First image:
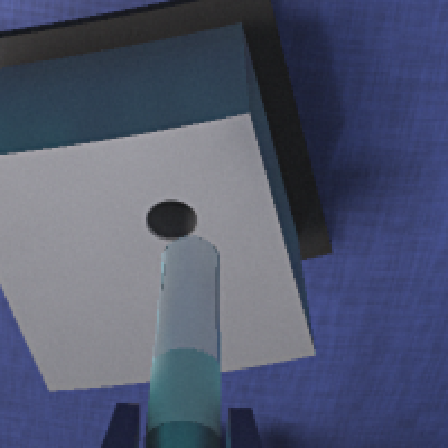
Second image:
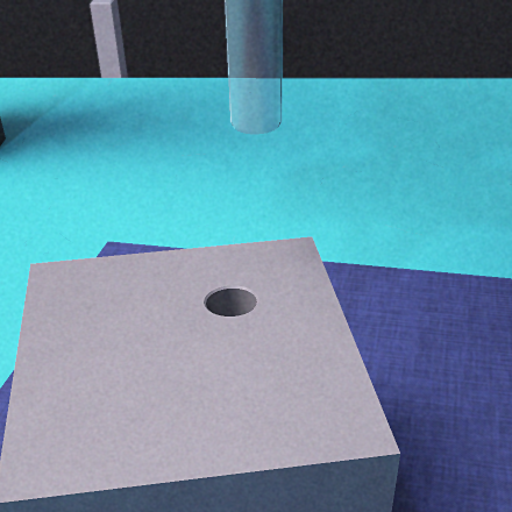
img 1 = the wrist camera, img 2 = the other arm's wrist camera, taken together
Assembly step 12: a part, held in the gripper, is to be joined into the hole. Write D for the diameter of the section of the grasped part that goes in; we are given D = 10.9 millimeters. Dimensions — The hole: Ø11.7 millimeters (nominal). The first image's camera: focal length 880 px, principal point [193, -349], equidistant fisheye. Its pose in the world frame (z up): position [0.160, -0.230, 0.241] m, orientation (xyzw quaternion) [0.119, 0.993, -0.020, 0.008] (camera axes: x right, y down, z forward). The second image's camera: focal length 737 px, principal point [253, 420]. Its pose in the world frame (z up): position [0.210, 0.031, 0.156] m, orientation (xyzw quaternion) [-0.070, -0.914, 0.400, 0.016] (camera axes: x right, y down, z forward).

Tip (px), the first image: [191, 255]
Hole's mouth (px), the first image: [172, 220]
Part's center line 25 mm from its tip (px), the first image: [187, 336]
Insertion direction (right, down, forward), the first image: [0.02, 0.04, 1.00]
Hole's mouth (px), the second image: [231, 300]
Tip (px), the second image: [256, 125]
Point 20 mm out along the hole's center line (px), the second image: [226, 220]
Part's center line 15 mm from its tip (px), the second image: [254, 48]
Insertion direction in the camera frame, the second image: [0.03, 0.73, 0.68]
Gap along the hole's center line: 34 mm
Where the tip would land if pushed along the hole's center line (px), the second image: [259, 266]
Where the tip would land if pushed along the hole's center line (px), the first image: [194, 169]
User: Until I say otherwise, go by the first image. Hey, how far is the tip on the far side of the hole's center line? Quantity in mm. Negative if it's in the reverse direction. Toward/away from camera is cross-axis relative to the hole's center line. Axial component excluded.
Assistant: -15
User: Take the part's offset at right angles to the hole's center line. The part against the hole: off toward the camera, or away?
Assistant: toward the camera
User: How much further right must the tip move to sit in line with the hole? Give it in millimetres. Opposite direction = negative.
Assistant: -4
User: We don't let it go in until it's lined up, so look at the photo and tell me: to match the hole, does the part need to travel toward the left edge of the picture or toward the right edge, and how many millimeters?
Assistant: Toward the left edge, 4 mm
